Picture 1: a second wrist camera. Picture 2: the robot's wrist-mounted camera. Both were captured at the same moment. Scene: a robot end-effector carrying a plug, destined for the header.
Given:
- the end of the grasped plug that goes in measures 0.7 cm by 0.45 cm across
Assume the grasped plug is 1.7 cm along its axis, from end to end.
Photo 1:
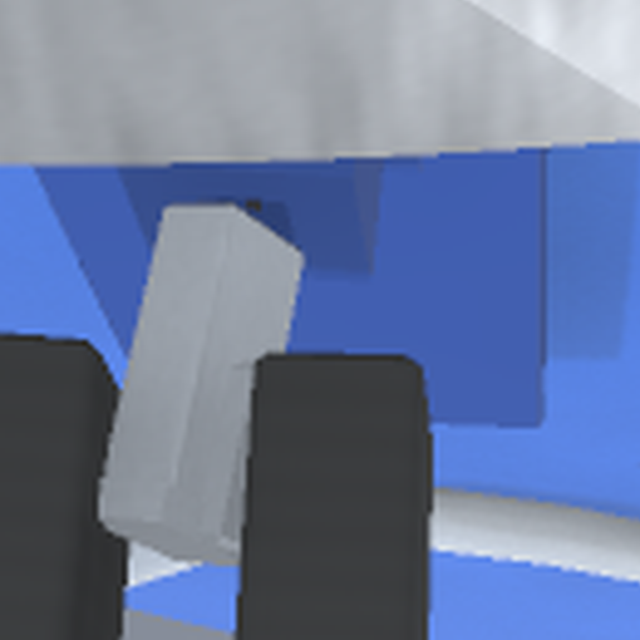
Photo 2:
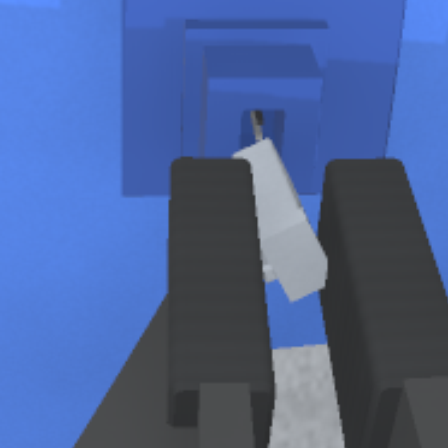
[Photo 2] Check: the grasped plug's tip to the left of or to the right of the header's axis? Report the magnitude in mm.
left, 0.6 mm

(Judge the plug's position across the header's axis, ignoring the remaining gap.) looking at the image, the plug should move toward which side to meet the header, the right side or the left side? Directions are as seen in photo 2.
the right side

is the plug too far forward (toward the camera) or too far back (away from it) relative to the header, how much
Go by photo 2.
too far back, 3.0 mm

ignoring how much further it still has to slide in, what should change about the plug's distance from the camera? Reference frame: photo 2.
make it closer

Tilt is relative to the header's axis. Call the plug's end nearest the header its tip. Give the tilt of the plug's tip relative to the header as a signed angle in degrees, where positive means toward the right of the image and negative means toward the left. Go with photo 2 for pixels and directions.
-5.0°

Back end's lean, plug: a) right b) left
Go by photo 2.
a

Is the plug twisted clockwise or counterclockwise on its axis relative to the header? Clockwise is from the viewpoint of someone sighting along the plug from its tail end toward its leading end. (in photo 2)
counterclockwise

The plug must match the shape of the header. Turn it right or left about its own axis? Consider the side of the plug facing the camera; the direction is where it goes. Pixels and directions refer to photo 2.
right

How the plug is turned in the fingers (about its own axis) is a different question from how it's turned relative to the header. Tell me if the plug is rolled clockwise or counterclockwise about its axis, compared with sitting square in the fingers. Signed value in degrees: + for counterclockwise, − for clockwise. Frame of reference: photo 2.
26.8

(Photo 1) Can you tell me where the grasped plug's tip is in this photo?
(235, 227)

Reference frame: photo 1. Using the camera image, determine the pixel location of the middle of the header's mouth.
(248, 225)

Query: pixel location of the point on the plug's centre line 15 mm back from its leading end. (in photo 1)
(177, 496)

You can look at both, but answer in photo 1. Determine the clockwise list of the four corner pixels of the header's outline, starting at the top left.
(194, 194), (285, 202), (298, 254), (212, 246)

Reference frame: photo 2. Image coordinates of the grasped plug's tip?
(262, 168)

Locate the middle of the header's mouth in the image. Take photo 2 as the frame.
(261, 137)

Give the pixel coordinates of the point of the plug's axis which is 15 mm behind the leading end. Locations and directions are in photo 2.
(293, 247)

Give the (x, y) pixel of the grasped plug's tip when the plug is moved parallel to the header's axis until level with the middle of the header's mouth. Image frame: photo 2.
(260, 161)

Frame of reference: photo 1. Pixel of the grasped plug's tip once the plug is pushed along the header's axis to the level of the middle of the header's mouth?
(239, 202)

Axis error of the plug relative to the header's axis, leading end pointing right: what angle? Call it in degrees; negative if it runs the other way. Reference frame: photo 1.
4.2

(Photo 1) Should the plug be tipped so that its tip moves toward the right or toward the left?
Its tip should move toward the left.
